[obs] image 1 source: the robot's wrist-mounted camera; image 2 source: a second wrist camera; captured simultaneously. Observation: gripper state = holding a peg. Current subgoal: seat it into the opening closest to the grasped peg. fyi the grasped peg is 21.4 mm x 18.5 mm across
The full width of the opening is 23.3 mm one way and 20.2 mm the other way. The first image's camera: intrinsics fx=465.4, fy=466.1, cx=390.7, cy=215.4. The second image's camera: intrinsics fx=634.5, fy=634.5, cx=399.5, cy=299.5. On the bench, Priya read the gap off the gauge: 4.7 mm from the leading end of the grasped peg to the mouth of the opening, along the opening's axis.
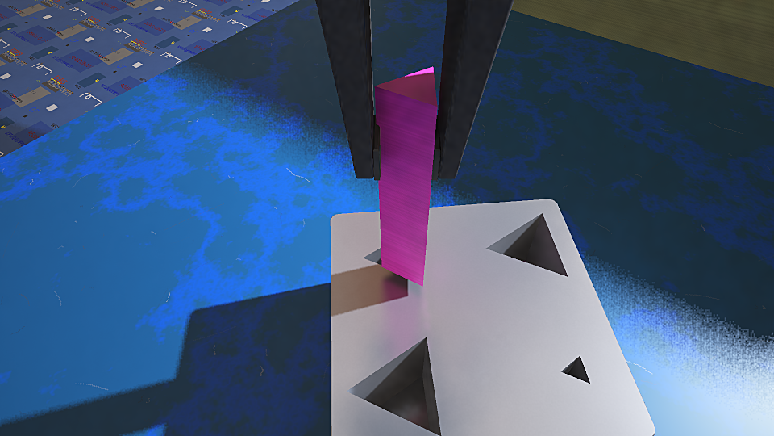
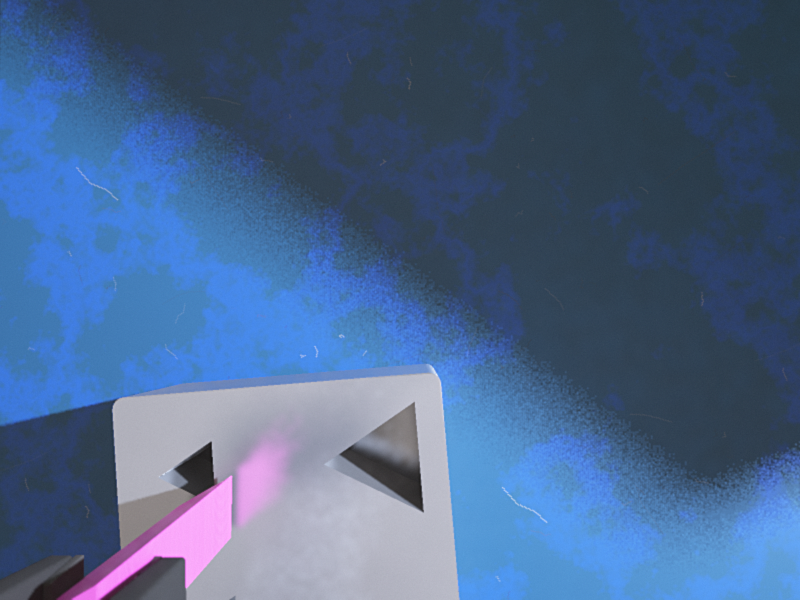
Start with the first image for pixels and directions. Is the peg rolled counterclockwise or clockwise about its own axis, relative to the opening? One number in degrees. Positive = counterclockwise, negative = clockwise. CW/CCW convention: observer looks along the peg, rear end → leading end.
-5
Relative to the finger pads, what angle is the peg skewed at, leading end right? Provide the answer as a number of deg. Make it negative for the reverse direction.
0
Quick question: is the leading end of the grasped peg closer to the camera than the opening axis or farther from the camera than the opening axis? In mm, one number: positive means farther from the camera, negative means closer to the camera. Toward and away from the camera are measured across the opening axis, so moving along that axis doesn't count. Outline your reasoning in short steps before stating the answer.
The first image: leading end at x=408, y=266, opening at x=390, y=255
The second image: leading end at x=213, y=506, opening at x=195, y=474
Let g be the gap along the axis, d the offset away from the first image's camera, and s the offset to the right in the first image
s ≈ 8.6 mm
In the first image it looks -5.2 mm out along the axis: 0.59 g + 0.81 d - 0.03 s = -5.2
In the second image it looks 0.5 mm out along the axis: 0.38 g - 0.53 d - 0.76 s = 0.5
Solving: g = 5.0 mm, d = -9.7 mm
So: -9.7
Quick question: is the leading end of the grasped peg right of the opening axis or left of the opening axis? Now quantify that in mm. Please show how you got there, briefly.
Leading end at x=408, y=266, opening at x=390, y=255
Gap along the axis ≈ 4.7 mm
Pushed straight in, it lands at x=408, y=272
Its miss has a component of 18.0 px right
Scale that way ≈ 2.1 px/mm
Offset = 18.0 / 2.1 = 8.6 mm
So: right, 8.6 mm
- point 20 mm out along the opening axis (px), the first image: x=390, y=229
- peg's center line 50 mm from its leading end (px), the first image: x=411, y=191
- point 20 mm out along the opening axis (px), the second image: x=174, y=488
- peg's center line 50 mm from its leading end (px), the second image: x=156, y=557
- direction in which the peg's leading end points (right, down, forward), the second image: [0.02, 0.05, 1.00]
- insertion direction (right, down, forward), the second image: [0.02, 0.05, 1.00]
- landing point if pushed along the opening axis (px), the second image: x=217, y=502
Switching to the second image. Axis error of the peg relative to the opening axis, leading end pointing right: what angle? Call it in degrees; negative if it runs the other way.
0
